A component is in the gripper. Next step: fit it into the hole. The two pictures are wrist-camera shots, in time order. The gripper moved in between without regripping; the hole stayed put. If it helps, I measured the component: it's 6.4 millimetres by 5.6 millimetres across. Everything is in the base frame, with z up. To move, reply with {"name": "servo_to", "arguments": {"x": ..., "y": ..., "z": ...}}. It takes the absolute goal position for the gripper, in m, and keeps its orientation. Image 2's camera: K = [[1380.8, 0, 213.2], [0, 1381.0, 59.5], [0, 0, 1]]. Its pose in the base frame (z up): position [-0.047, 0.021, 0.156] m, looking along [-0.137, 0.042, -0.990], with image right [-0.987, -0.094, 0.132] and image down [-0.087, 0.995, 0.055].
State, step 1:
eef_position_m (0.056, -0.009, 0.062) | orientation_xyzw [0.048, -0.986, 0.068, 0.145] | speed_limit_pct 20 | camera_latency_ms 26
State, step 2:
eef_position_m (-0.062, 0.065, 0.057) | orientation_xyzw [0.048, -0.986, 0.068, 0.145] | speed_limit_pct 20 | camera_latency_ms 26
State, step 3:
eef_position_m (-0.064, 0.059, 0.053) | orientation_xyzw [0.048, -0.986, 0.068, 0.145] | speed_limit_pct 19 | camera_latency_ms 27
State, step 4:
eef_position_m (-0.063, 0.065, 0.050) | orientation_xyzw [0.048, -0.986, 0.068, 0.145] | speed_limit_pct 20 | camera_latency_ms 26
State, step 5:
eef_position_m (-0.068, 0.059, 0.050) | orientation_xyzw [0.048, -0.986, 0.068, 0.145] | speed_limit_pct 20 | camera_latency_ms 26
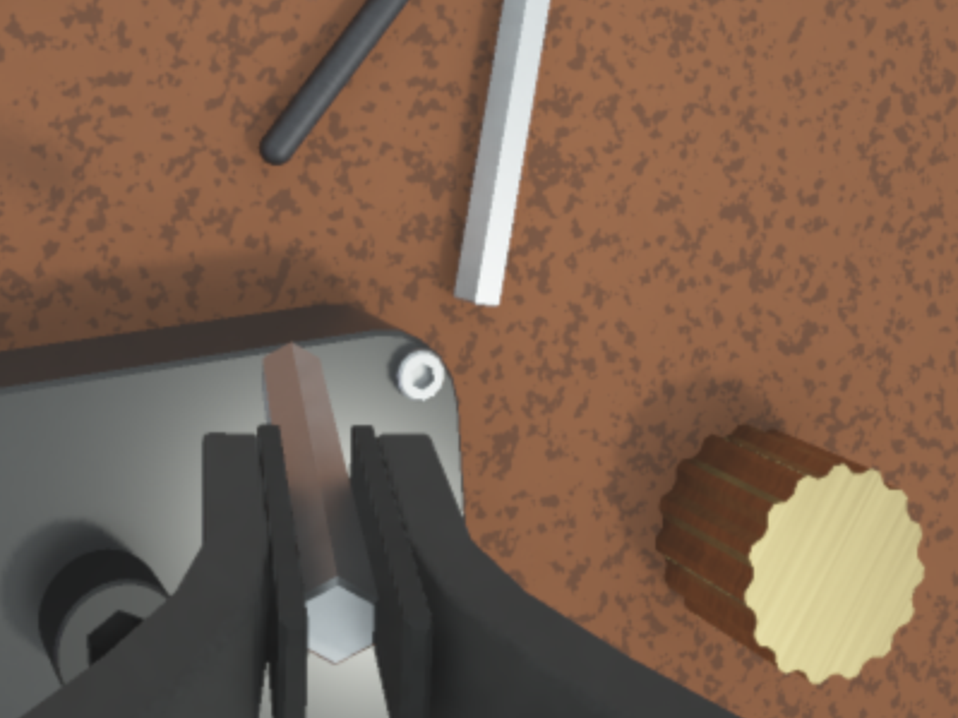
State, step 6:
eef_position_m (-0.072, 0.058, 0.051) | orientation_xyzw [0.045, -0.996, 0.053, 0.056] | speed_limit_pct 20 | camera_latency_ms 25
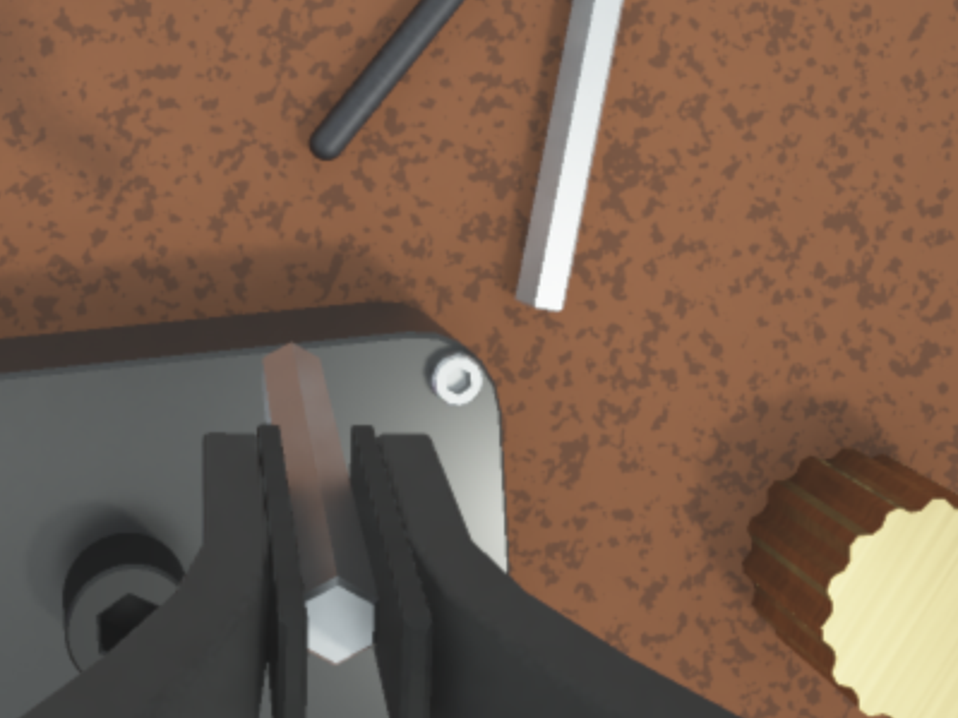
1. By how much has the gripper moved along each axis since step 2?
(-0.010, -0.007, -0.006)
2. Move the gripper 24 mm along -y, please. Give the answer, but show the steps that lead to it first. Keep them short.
Now at (-0.072, 0.058, 0.051)
Move by (0.000, -0.024, 0.000)
x: -0.072 + 0.000 = -0.072
y: 0.058 - 0.024 = 0.034
z: 0.051 + 0.000 = 0.051
So: {"name": "servo_to", "arguments": {"x": -0.072, "y": 0.034, "z": 0.051}}
